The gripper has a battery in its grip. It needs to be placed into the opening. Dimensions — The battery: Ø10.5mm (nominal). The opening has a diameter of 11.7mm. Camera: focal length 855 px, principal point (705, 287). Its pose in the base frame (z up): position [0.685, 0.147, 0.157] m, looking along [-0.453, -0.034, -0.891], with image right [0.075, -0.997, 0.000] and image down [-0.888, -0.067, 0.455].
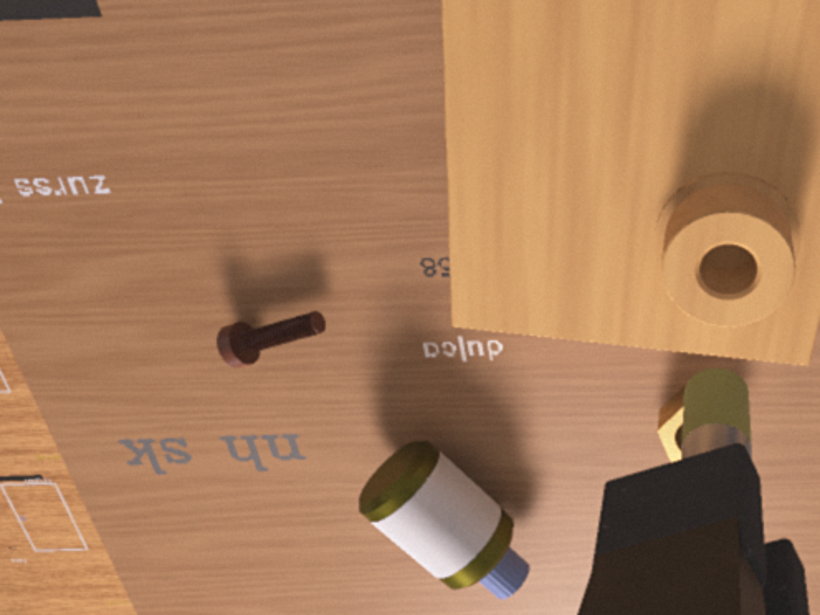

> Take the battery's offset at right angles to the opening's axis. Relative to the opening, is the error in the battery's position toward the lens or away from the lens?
Away from the lens

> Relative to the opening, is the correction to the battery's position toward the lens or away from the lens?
Toward the lens

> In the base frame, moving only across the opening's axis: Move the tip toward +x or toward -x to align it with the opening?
+x

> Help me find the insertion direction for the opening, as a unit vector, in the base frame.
[0.07, 0.00, -1.00]

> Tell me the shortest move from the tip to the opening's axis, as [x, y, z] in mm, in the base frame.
[1.3, -2.4, 0.1]

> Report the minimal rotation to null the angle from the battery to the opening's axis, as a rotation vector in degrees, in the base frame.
[0, 0, 0]
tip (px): (716, 392)
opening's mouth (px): (728, 271)
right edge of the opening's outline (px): (757, 271)
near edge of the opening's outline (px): (728, 245)
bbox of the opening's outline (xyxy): [699, 245, 757, 296]
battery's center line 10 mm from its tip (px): (716, 433)
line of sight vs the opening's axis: 30.0°
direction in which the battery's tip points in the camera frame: [0.01, -0.52, 0.86]
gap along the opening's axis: 37.3 mm
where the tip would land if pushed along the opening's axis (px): (716, 276)
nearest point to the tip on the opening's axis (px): (731, 387)
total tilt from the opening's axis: 0.0°
